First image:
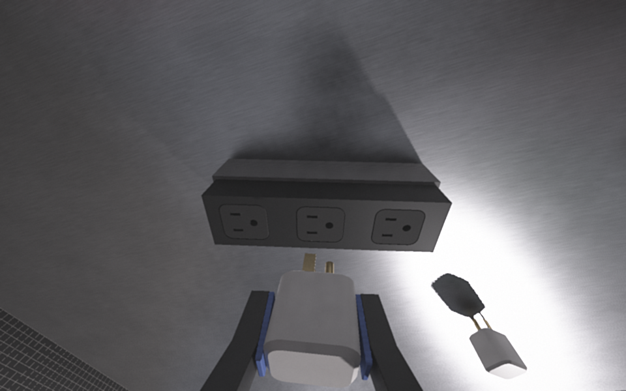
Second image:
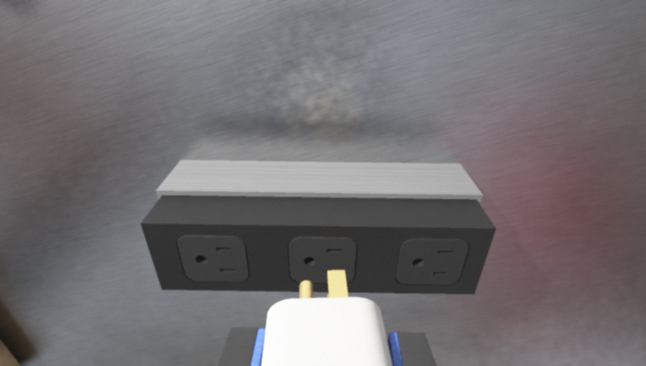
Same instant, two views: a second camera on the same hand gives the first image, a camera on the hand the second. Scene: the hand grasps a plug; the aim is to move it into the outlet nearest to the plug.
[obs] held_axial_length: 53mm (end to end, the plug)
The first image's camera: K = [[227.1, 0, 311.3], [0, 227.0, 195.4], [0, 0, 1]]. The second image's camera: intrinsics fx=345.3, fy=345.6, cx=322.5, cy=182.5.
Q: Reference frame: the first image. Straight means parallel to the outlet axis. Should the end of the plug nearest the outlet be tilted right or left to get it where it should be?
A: left
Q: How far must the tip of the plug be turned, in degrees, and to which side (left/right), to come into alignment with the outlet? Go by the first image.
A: 2.8 degrees, left
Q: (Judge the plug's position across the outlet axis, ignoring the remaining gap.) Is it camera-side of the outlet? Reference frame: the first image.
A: No.
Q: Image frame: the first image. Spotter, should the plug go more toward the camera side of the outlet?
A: Yes
